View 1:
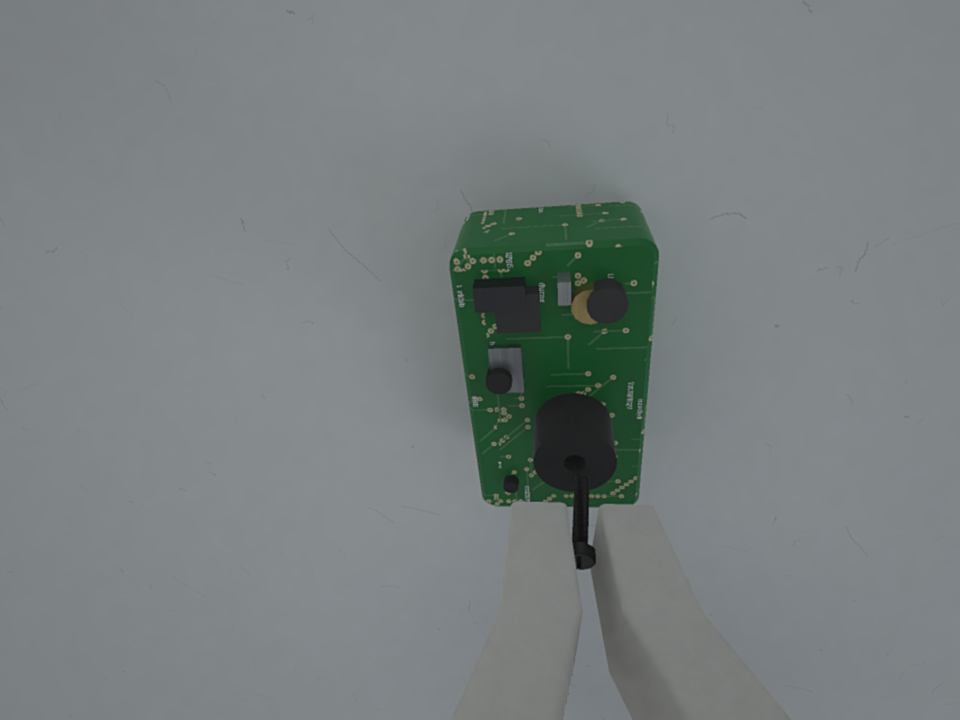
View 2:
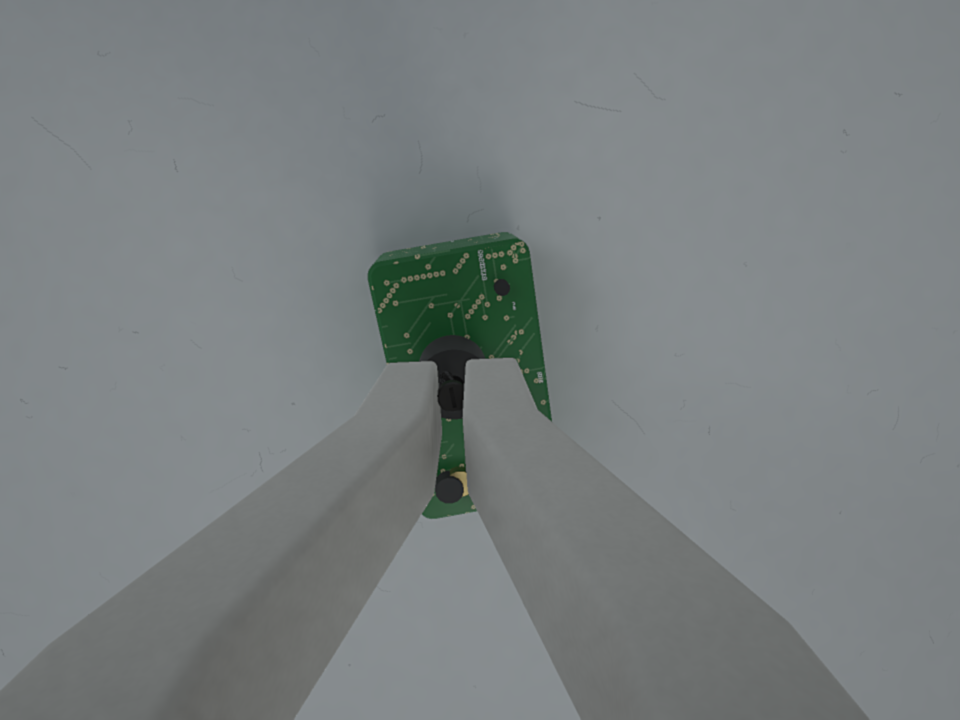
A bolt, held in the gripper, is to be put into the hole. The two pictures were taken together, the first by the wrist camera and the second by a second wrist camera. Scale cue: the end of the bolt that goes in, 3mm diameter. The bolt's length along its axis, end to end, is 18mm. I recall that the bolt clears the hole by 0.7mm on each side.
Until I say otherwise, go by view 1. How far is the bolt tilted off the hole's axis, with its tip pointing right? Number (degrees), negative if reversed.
+5
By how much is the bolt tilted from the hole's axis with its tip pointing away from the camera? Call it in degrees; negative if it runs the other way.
-6
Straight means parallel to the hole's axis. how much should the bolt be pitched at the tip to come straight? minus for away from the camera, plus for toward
-6°
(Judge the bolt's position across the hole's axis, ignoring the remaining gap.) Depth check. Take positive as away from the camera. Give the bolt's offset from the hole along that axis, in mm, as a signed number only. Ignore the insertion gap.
+2.6
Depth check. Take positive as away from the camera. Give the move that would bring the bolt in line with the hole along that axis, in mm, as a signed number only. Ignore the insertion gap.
-2.6
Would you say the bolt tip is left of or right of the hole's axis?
Right
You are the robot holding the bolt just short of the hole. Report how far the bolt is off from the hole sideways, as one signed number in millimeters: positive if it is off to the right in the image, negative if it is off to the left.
+1.2 mm
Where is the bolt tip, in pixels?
x=582, y=477
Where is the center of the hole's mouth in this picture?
x=574, y=463
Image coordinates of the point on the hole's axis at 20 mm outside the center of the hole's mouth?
x=579, y=549
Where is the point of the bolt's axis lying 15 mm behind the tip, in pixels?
x=579, y=546
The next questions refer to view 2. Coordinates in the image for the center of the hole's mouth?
x=454, y=385
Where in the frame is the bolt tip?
x=445, y=377
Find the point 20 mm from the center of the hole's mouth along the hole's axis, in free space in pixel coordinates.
x=456, y=422
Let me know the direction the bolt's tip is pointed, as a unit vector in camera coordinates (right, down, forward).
[-0.13, -0.17, 0.98]
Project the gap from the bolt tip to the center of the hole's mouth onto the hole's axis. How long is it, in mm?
1.3 mm
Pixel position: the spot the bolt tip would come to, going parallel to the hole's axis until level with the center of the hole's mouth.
x=445, y=375
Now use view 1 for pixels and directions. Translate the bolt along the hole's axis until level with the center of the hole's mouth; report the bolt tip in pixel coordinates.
x=581, y=472
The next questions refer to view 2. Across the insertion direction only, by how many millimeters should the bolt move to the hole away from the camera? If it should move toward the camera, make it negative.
+2.4 mm
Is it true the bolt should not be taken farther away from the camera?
No
